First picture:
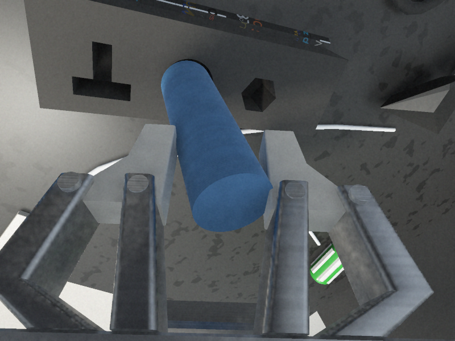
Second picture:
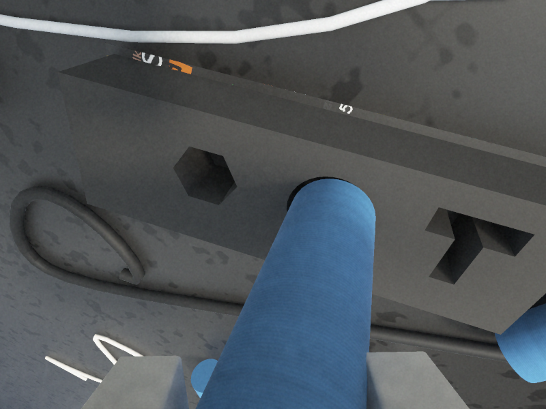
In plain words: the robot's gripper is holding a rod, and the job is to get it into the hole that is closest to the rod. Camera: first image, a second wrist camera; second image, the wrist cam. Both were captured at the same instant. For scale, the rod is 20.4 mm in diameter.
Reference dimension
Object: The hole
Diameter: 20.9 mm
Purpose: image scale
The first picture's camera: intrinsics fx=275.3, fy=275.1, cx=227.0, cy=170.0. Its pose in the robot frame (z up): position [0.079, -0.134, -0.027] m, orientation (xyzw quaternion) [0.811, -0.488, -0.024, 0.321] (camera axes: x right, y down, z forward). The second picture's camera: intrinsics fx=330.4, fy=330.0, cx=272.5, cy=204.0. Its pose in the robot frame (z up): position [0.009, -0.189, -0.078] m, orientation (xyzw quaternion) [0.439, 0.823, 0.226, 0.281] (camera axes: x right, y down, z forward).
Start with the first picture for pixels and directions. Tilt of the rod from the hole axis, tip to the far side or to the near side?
near side

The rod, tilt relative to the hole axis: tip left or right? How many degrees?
0°

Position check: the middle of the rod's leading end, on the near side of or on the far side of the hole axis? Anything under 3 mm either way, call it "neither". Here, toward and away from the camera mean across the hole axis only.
neither
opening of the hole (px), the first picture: (188, 85)
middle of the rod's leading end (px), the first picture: (186, 85)
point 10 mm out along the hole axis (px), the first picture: (192, 94)
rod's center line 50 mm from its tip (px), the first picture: (217, 162)
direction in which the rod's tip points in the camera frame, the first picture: [-0.28, -0.65, 0.71]
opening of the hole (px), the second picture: (328, 213)
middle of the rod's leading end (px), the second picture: (331, 216)
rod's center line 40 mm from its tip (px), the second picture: (294, 364)
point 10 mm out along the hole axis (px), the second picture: (322, 239)
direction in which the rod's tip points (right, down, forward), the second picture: [0.28, -0.50, 0.82]
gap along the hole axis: 1 mm
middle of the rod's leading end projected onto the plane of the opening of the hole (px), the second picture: (332, 214)
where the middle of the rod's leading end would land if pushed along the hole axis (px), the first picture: (186, 84)
